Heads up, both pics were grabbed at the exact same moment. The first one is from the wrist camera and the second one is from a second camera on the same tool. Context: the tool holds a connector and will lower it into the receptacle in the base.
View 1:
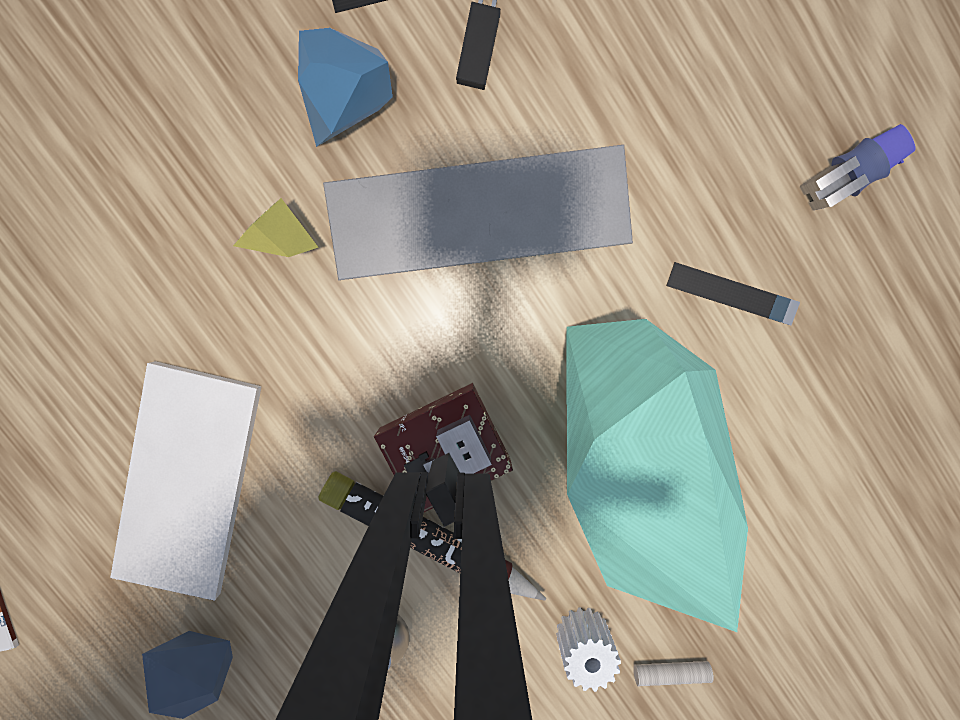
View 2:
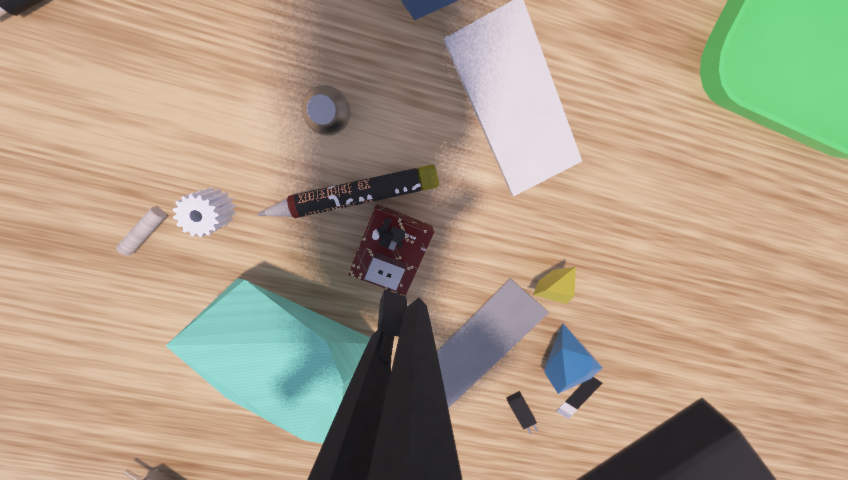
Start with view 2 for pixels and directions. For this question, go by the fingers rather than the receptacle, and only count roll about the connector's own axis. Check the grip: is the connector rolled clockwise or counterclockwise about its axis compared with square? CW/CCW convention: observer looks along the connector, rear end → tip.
Counterclockwise
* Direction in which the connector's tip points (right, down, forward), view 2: [-0.07, -0.29, 0.95]
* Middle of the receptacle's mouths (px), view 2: [384, 274]
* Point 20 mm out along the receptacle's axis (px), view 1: [462, 467]
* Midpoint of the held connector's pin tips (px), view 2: [393, 290]
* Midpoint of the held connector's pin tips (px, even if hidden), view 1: [450, 462]
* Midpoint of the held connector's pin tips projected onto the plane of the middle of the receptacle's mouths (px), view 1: [452, 443]

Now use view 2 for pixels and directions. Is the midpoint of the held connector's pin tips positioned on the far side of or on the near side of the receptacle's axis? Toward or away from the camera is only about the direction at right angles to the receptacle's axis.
Near side
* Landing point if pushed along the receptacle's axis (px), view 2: [393, 272]
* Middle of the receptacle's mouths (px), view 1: [463, 450]
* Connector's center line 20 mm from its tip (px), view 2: [393, 309]
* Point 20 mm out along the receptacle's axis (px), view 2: [383, 289]
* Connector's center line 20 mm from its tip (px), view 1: [447, 483]

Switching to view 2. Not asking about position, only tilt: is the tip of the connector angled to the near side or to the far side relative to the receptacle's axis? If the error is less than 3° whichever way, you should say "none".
none
